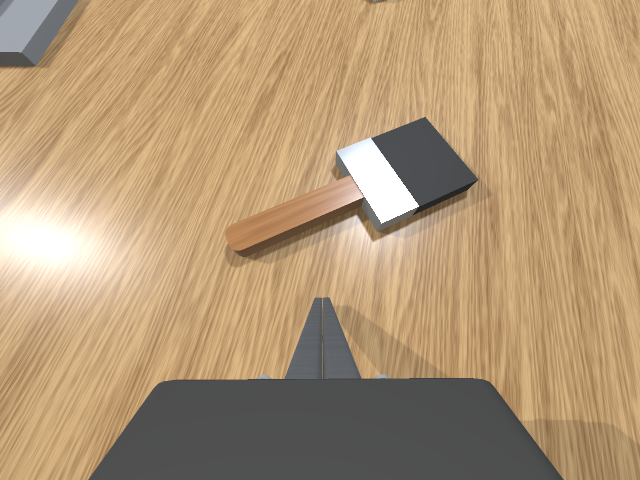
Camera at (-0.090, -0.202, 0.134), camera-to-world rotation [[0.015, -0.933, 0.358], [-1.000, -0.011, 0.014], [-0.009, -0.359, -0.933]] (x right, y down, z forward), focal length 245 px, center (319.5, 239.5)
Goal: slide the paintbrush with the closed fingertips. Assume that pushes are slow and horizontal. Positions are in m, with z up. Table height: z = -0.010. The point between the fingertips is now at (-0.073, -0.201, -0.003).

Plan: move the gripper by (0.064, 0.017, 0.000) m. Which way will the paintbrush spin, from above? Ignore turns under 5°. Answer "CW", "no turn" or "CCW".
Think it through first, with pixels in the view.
The push goes from (322, 300) to (297, 197).
In the view, it goes mostly up.
The center of mass is at (369, 185).
The push's line passes left of the center of mass.
Pushing up, left of the center of mass, turns it clockwise.
Answer: CW
